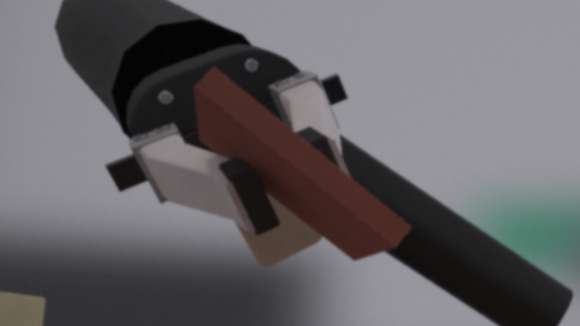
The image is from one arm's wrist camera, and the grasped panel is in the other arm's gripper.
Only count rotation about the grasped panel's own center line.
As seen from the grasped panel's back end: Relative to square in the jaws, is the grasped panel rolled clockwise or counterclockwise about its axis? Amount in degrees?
clockwise, 25 degrees

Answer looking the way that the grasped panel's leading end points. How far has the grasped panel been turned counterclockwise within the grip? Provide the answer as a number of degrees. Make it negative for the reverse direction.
-25

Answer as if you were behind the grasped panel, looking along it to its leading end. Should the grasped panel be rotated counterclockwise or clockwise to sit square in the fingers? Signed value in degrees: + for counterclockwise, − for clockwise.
25

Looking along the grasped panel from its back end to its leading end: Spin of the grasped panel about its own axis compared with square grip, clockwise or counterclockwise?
clockwise
